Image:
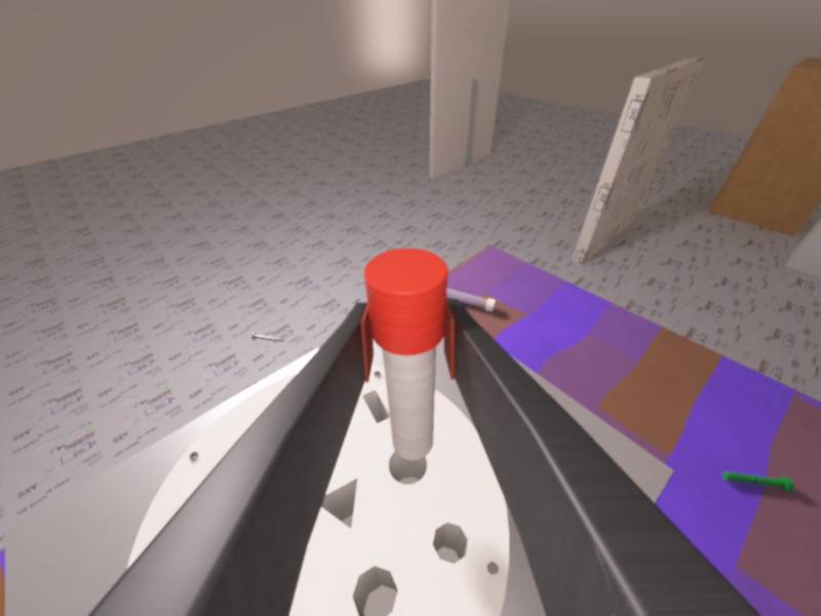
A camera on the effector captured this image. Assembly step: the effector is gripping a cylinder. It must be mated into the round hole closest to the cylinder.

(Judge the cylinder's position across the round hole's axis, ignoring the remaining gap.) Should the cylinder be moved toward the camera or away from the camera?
away from the camera
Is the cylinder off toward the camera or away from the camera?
toward the camera
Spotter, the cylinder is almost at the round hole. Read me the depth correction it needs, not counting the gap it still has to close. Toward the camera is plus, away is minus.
-1.9 mm
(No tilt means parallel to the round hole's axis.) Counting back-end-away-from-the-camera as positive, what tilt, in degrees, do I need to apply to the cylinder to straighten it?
-3 degrees
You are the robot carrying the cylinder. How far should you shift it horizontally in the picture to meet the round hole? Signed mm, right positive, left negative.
-3.6 mm
